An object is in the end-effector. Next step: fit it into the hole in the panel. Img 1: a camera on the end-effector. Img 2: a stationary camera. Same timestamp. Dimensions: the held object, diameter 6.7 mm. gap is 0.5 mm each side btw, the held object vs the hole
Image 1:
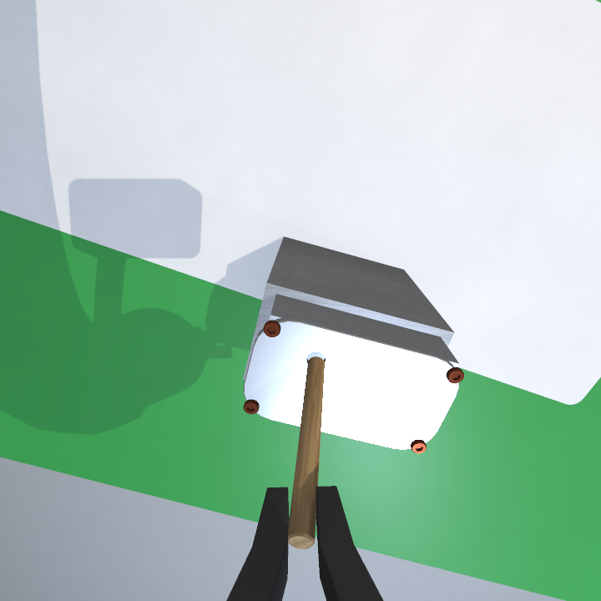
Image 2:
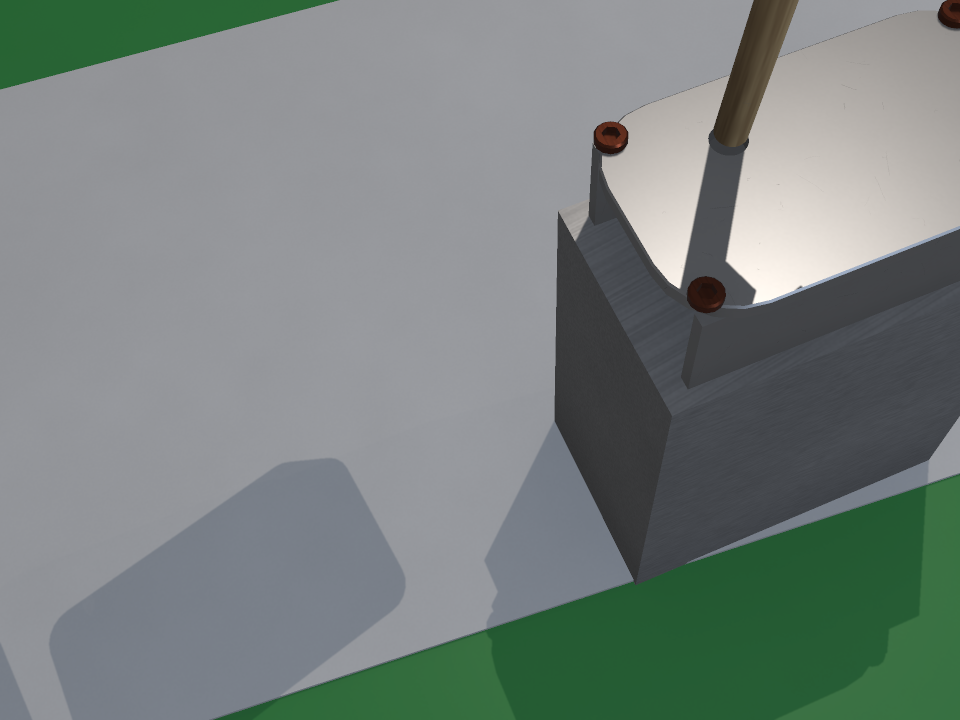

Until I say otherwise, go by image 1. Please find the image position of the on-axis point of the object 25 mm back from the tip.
(312, 409)
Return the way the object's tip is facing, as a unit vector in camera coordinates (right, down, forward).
[0.09, -0.50, 0.86]
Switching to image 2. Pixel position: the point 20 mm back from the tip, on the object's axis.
(751, 70)
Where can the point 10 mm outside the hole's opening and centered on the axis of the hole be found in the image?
(736, 104)
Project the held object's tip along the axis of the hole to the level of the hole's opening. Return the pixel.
(729, 139)
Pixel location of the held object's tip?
(730, 133)
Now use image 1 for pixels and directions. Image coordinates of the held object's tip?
(316, 362)
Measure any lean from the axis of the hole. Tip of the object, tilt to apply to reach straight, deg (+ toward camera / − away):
-7.5°
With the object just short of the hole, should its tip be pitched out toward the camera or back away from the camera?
Back away from the camera
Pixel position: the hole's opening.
(316, 359)
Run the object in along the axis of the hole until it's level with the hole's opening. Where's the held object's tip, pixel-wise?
(316, 360)
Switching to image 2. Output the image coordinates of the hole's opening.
(728, 139)
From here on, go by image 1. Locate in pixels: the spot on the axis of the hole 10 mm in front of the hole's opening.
(316, 373)
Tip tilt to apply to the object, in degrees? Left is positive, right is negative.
+3.8°
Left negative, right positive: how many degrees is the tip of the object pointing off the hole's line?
3.8°
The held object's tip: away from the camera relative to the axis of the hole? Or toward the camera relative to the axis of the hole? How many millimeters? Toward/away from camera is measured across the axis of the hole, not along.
0.0 mm
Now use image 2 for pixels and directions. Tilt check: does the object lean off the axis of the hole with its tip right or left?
Left
